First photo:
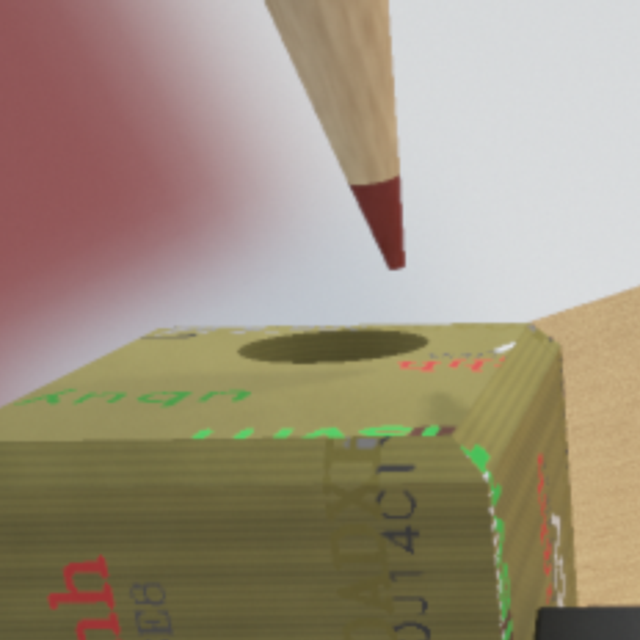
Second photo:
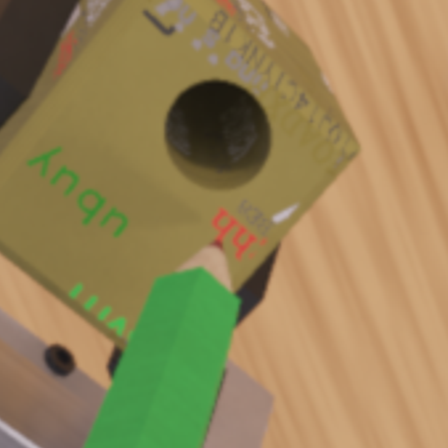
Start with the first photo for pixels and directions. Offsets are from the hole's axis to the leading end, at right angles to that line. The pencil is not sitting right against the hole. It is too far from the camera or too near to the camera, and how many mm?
Too near to the camera, by 8.4 mm.
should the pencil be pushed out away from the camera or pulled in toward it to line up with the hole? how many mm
pushed out away from the camera, 8.4 mm
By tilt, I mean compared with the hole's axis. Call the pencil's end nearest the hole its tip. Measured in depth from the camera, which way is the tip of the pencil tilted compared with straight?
Away from the camera
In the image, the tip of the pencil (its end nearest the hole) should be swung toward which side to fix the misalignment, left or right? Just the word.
left
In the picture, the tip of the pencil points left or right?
right
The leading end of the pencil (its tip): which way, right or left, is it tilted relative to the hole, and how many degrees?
Right, 9°
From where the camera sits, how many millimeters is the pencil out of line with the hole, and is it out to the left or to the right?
3.9 mm, to the right
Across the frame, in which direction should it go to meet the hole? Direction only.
left
